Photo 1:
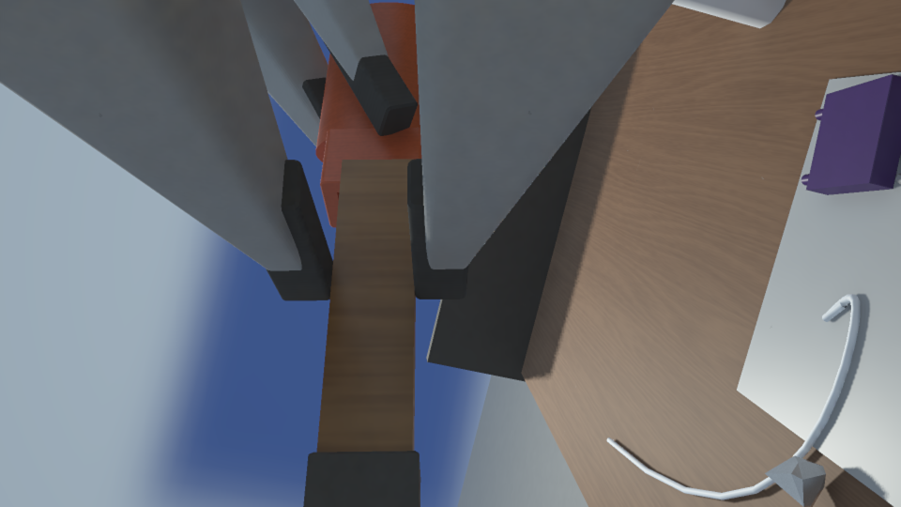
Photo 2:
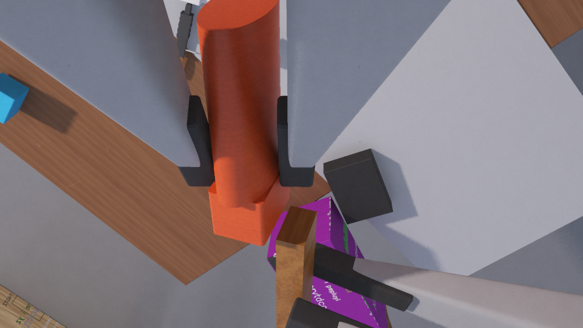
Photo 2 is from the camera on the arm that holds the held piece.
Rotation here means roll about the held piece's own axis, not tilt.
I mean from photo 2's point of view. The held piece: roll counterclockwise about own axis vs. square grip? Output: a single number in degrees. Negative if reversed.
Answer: -19

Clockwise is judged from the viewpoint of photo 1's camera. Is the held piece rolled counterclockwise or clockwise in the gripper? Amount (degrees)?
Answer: Counterclockwise, 19 degrees

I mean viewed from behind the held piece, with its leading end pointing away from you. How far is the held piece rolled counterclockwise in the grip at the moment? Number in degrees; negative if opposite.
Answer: -19

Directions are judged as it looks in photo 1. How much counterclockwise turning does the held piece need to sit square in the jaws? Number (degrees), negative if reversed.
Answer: -19
